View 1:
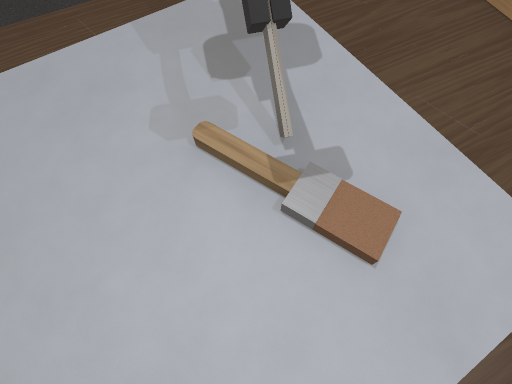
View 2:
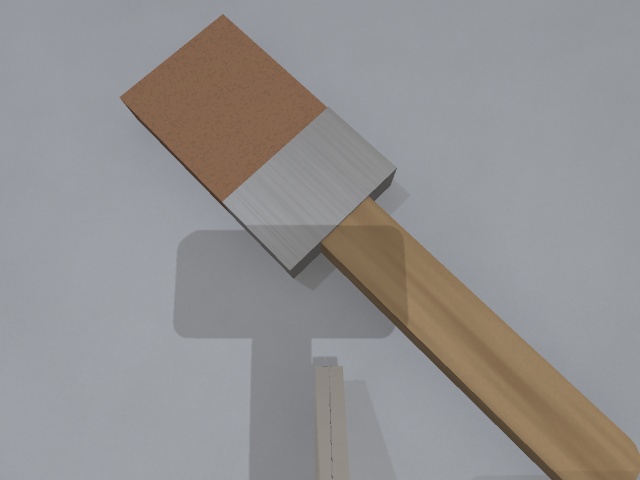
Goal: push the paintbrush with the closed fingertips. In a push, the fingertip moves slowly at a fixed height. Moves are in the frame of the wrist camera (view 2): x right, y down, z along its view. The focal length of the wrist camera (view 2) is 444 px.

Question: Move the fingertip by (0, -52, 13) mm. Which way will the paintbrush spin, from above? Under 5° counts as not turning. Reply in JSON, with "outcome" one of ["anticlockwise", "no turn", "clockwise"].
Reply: {"outcome": "no turn"}

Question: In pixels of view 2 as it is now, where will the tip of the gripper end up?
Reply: (328, 183)
